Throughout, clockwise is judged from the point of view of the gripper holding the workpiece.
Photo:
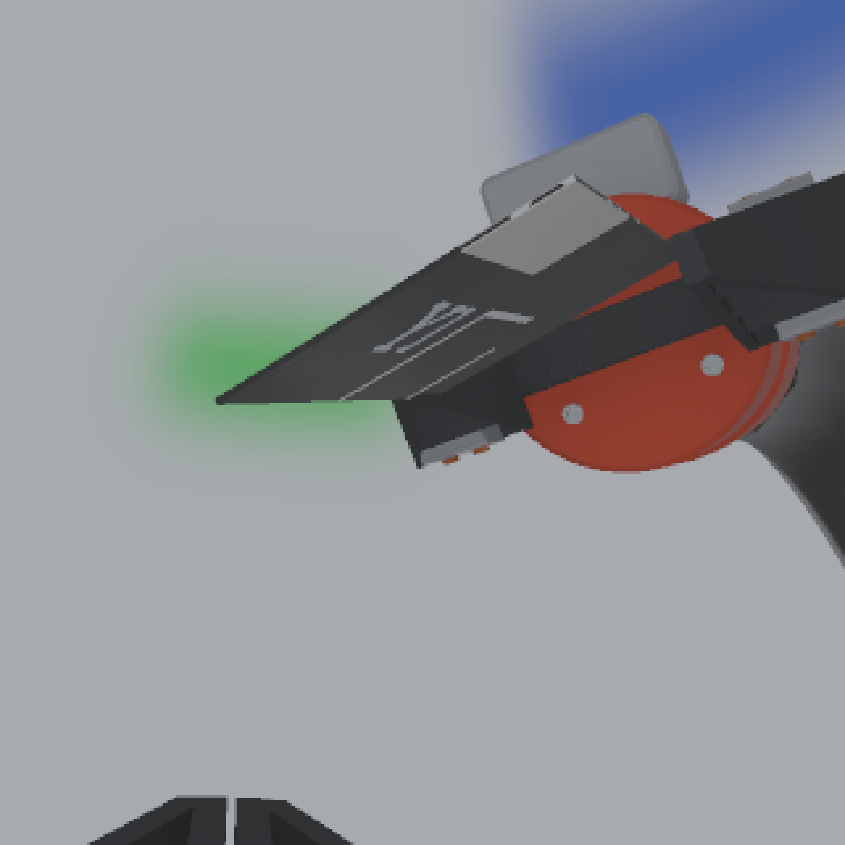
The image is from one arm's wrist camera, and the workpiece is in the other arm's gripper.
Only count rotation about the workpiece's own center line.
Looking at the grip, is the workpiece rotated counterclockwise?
no
